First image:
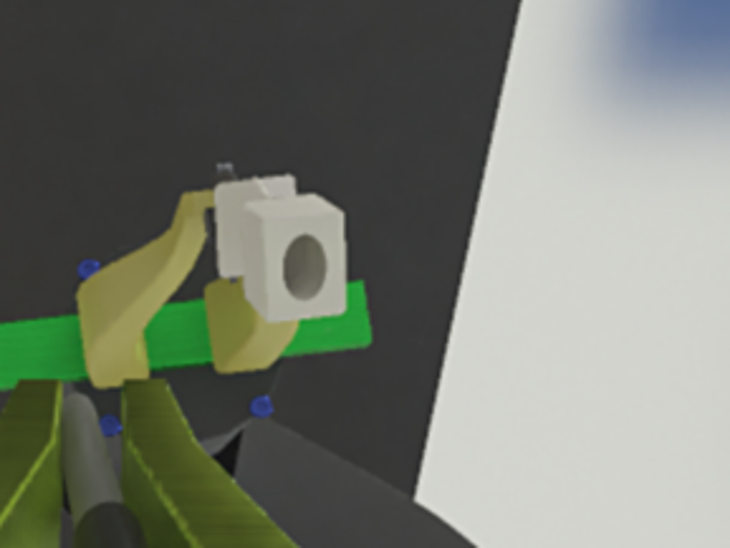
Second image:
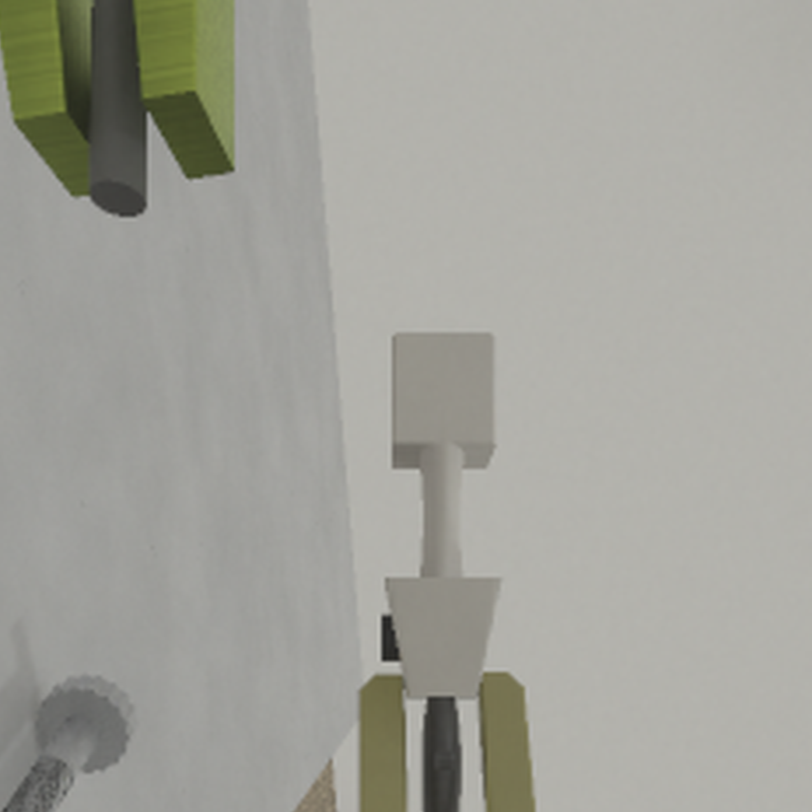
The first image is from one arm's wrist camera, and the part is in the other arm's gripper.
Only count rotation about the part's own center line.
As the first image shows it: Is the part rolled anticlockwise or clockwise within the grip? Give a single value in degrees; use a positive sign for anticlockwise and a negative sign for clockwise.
0
